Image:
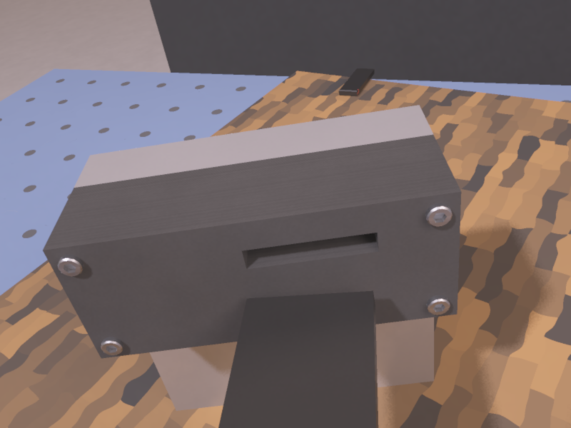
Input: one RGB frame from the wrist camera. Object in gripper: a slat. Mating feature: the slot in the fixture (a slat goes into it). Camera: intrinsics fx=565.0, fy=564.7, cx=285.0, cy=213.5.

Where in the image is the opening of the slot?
(310, 251)
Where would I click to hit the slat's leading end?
(310, 301)
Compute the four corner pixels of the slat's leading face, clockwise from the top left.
(246, 297), (373, 290), (375, 305), (251, 312)
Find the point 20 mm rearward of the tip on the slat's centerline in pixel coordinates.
(304, 362)
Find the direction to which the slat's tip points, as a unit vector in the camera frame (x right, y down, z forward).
[0.11, -0.61, 0.78]
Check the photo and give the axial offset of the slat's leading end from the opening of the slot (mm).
3.4
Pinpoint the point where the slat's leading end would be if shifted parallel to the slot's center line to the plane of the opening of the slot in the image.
(309, 292)
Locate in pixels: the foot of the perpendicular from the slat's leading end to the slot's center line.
(311, 259)
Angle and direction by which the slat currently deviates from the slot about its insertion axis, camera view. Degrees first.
2° counterclockwise
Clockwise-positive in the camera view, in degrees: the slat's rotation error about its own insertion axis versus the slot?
-2°
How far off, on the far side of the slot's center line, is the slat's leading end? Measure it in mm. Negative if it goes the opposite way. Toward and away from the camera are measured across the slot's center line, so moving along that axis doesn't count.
+14.6
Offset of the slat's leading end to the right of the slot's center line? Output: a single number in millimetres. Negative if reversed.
-1.2
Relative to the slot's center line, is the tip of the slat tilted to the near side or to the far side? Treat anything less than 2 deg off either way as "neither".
neither
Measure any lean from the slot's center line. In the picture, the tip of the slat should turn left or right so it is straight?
left
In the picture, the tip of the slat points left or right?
right
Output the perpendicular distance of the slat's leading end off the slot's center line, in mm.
14.7
